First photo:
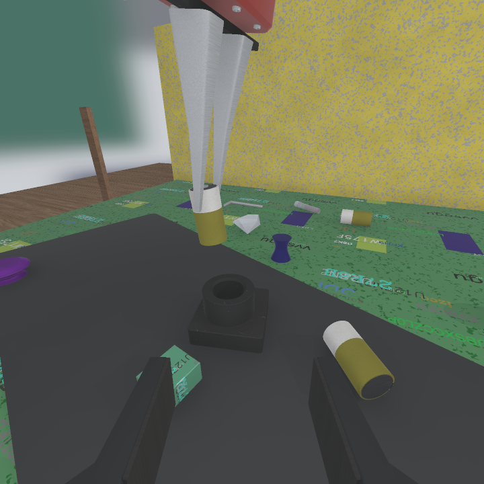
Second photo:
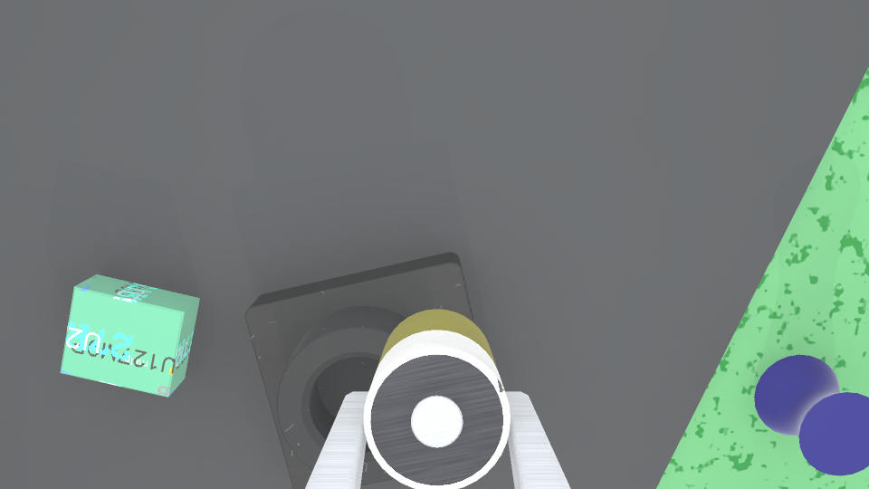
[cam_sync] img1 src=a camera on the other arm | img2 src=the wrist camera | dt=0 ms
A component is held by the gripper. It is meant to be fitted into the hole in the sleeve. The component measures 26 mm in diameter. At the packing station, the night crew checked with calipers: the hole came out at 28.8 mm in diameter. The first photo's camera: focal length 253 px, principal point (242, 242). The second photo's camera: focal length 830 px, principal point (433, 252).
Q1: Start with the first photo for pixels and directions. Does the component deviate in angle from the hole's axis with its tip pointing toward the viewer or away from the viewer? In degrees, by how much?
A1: Toward, 3°
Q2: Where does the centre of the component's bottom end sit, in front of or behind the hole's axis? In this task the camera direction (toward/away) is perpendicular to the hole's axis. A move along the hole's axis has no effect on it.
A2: Behind
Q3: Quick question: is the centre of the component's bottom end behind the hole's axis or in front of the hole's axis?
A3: Behind
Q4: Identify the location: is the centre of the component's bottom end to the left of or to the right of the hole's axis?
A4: Left
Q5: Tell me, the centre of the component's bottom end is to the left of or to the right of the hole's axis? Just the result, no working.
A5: Left
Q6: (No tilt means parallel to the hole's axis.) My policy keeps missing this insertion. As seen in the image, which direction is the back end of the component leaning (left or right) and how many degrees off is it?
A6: Left, 6 degrees
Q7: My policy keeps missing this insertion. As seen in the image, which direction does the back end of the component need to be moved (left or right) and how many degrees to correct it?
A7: Right, 6 degrees
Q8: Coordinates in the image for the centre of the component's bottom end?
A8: (213, 240)
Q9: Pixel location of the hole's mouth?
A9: (228, 287)
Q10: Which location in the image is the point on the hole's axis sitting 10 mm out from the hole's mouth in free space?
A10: (227, 278)
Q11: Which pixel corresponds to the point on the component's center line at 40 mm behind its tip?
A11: (205, 198)
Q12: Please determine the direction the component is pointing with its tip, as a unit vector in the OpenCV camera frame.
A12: [0.13, 0.91, 0.39]
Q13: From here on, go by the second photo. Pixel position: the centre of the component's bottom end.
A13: (437, 363)
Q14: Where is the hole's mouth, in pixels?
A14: (359, 407)
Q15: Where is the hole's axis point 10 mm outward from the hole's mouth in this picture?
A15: (356, 421)
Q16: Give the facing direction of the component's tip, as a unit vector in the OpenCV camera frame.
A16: [0.01, -0.07, 1.00]
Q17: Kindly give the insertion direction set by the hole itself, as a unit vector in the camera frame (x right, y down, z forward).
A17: [0.00, -0.19, 0.98]
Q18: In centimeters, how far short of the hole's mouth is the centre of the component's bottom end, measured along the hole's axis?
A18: 3.33 cm
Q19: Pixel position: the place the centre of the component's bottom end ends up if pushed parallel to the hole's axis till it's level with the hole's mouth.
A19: (436, 324)
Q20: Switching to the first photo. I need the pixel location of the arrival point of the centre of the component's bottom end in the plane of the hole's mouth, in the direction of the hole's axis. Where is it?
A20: (215, 270)
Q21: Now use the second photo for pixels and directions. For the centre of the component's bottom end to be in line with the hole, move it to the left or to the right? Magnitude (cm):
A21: Left, 1.83 cm
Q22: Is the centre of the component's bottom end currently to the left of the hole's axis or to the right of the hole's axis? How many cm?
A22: Right, 1.83 cm
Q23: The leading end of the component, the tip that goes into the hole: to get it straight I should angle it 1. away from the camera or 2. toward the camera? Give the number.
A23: 2
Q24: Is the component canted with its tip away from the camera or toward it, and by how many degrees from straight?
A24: Tip away from the camera, 7°
